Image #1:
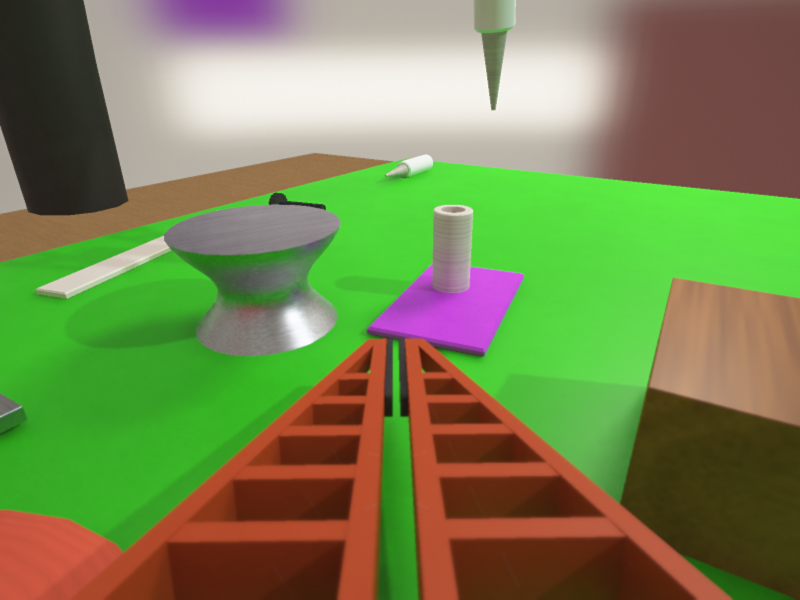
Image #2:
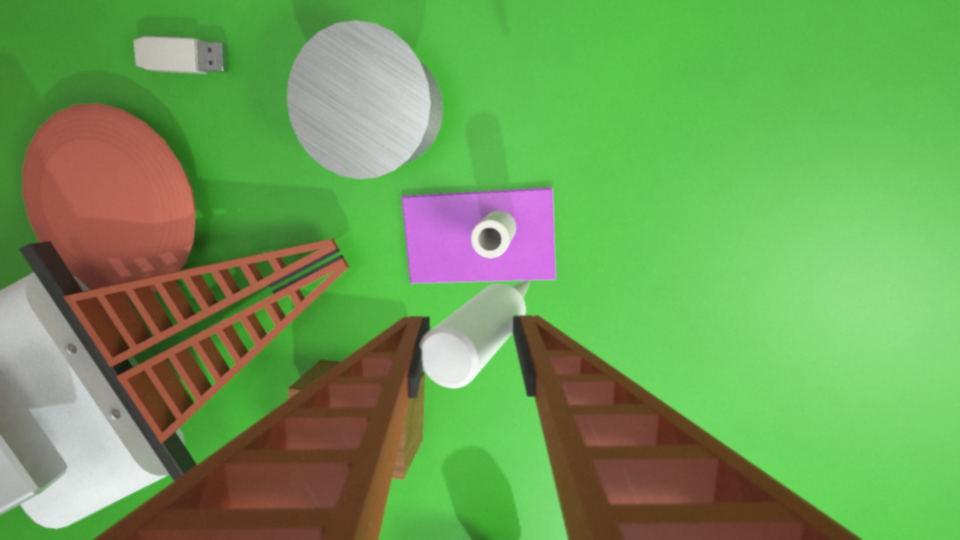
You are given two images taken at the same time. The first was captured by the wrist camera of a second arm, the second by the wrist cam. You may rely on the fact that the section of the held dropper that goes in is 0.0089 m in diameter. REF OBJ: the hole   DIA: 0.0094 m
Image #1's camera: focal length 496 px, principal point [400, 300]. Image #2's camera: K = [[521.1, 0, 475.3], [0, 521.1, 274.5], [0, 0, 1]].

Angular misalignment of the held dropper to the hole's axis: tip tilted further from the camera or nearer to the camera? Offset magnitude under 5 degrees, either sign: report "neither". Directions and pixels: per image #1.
Further
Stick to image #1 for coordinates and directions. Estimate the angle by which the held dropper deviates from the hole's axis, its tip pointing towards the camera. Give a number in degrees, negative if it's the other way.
-10
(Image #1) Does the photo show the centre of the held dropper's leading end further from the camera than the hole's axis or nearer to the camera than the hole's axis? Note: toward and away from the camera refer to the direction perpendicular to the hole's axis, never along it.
Further
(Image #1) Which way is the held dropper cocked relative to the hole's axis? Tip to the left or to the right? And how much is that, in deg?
Right, 3 degrees
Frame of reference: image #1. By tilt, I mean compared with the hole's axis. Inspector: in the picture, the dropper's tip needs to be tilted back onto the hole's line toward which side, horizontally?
Left
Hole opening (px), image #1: [453, 209]
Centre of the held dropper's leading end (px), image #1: [493, 110]
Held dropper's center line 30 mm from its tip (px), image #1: [494, 17]
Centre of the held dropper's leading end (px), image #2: [527, 283]
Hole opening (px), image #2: [489, 239]
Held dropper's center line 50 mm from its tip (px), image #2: [472, 334]
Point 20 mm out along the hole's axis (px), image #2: [481, 249]
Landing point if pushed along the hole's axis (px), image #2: [533, 260]
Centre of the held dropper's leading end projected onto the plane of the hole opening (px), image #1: [487, 201]
